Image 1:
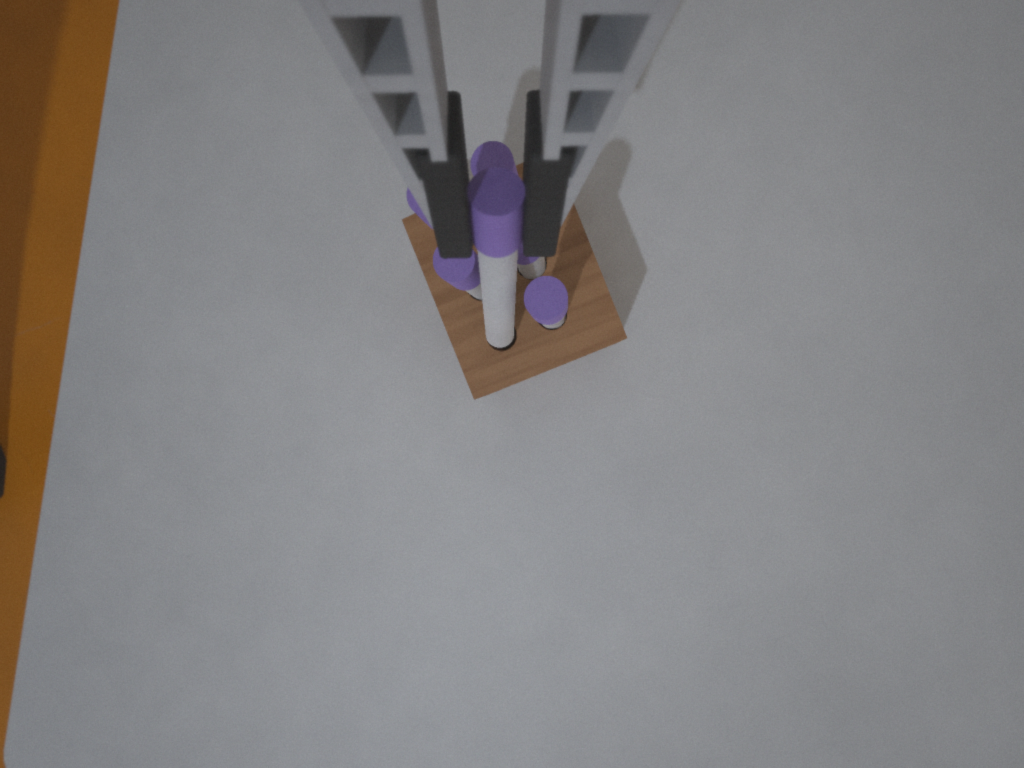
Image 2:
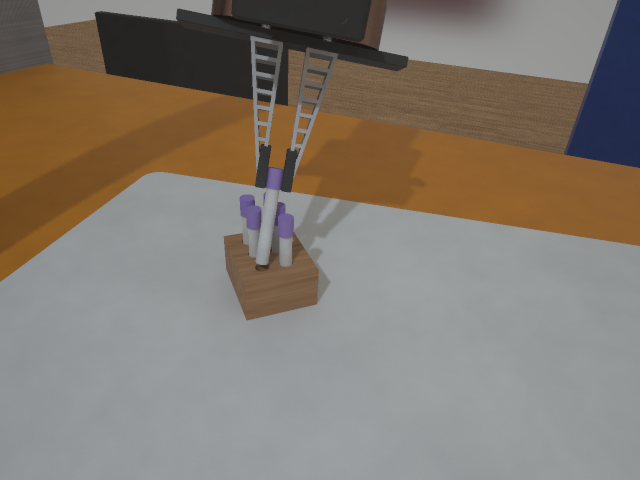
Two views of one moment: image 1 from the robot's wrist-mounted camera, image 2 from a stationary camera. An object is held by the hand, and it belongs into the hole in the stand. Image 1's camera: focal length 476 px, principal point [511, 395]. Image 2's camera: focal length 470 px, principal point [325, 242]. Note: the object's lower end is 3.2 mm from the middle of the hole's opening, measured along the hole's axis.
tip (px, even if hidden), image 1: [499, 335]
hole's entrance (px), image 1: [501, 335]
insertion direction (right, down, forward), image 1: [0.12, -0.06, 0.99]
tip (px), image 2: [261, 263]
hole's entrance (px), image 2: [261, 267]
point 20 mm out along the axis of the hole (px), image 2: [261, 240]
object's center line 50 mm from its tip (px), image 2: [273, 185]
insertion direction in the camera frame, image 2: [-0.05, 0.84, 0.55]
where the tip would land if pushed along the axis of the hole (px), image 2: [261, 267]
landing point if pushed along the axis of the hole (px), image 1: [501, 336]
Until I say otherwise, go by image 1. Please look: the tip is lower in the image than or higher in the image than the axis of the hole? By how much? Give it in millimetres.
0 mm
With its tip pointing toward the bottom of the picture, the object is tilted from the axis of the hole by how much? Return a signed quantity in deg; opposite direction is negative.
20
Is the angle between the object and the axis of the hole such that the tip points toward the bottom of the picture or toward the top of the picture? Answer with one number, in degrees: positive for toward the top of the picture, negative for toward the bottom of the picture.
-20
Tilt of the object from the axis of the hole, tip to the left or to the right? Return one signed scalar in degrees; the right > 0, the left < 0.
-7
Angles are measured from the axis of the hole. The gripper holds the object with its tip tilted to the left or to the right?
The tip is tilted to the left.
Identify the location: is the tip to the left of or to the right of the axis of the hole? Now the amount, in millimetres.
0 mm
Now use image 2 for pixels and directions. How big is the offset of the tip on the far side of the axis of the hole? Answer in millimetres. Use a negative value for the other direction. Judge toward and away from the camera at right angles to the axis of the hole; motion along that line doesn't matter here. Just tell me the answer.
0
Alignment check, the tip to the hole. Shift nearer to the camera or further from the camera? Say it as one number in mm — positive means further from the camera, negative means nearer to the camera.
0
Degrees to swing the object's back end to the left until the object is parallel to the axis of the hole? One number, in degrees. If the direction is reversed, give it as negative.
10
